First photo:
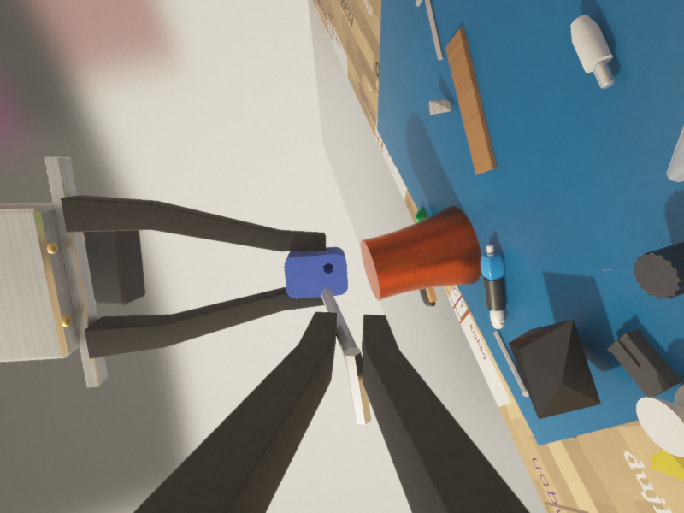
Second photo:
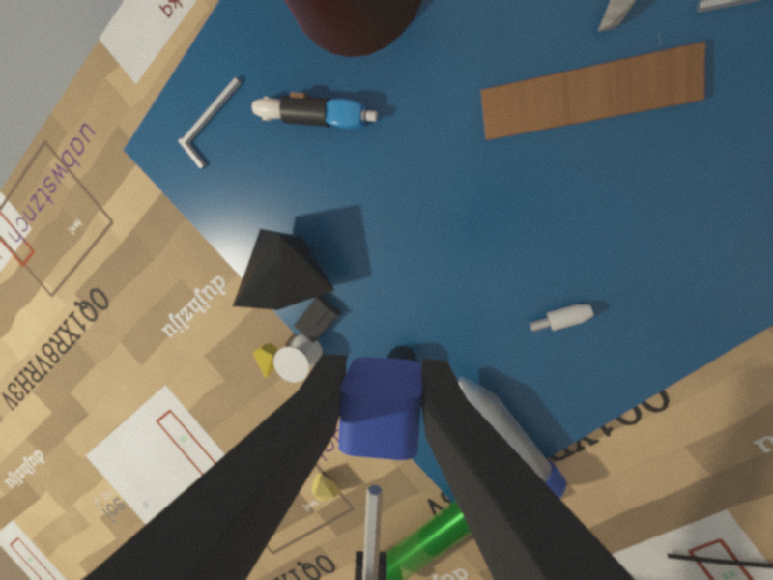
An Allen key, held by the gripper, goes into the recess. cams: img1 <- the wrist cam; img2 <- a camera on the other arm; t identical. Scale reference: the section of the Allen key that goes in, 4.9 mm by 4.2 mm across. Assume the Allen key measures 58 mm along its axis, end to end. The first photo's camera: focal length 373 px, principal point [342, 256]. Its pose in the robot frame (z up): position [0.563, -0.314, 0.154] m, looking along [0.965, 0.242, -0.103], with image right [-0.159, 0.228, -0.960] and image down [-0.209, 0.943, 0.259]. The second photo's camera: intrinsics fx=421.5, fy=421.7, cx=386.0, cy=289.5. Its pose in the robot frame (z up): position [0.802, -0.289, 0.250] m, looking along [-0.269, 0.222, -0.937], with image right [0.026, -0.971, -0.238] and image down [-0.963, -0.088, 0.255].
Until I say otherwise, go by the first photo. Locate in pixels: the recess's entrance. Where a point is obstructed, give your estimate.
[328, 268]
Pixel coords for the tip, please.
[326, 293]
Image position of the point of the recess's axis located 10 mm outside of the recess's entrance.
[328, 274]
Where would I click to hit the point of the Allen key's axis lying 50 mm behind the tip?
[349, 350]
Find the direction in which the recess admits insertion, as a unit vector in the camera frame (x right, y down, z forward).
[-0.05, -0.24, 0.97]
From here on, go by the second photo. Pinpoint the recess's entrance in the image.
[394, 420]
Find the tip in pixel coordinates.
[374, 489]
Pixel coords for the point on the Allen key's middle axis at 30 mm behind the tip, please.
[370, 566]
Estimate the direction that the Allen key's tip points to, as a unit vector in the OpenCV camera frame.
[0.05, -0.96, -0.29]
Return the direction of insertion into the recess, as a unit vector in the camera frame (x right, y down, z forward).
[0.05, -0.99, -0.16]
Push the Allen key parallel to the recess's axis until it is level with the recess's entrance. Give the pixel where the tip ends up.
[378, 422]
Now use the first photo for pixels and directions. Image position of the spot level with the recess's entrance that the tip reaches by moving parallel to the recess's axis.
[325, 278]
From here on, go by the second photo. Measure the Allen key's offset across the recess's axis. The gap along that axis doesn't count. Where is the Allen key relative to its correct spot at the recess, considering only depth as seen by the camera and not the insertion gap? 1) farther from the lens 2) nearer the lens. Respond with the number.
2
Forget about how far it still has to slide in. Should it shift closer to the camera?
No
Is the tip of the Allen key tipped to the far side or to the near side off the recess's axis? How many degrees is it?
near side, 7 deg
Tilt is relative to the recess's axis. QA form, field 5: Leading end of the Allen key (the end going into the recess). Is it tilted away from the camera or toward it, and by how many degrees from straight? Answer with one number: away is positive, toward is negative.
-7°
